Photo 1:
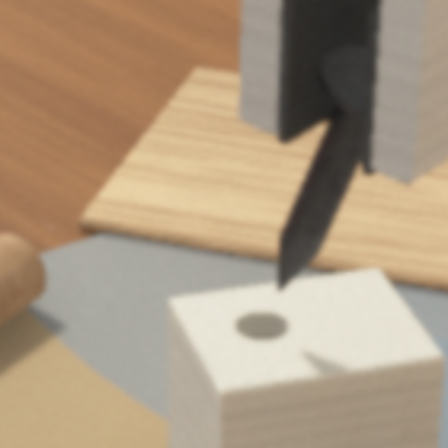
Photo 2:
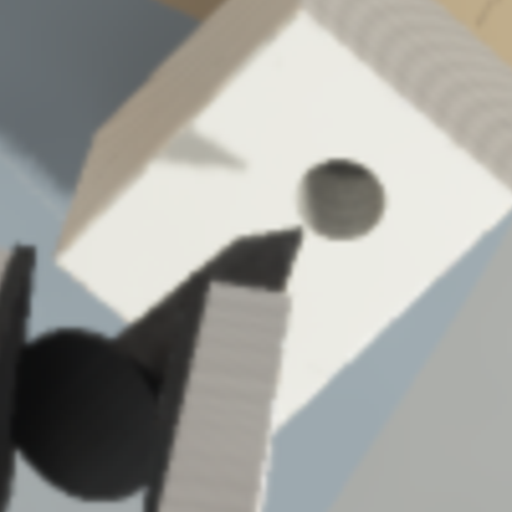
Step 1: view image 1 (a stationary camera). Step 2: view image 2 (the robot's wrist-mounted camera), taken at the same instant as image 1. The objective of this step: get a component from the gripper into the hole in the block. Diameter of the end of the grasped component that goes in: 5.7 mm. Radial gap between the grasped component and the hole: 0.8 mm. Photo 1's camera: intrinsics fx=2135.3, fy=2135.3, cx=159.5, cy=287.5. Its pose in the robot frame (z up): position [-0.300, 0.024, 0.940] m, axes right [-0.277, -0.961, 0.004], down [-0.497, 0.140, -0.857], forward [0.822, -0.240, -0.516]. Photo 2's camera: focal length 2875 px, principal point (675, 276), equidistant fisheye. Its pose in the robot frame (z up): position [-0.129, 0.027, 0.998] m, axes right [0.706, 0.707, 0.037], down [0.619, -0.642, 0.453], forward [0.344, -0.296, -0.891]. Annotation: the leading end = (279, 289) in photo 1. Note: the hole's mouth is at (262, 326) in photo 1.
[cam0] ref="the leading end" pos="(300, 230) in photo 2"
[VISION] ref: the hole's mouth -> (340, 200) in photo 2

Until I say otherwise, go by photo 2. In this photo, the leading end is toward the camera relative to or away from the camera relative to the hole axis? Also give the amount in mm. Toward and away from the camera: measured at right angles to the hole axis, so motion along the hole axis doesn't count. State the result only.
0 mm
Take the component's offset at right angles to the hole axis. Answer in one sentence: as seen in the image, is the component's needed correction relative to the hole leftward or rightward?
Its needed correction is rightward.
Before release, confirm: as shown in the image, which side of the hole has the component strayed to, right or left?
Left
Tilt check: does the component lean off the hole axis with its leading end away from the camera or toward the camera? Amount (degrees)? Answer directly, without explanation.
0°
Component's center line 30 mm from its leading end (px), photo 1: (354, 119)
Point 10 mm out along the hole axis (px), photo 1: (264, 260)
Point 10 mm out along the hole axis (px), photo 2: (331, 255)
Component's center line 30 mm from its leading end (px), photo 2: (123, 382)
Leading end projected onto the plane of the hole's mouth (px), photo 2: (307, 194)
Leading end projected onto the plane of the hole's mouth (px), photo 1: (277, 333)
